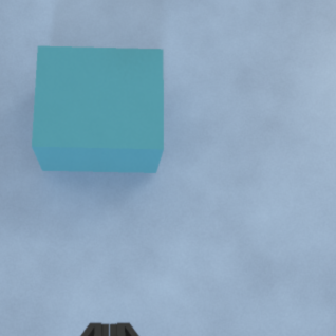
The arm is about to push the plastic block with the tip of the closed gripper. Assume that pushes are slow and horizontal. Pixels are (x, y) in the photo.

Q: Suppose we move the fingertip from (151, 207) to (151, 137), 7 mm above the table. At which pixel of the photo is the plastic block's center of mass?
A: (99, 112)

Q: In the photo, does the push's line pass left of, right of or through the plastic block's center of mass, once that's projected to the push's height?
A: Right of it

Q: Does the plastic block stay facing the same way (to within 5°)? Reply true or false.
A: false
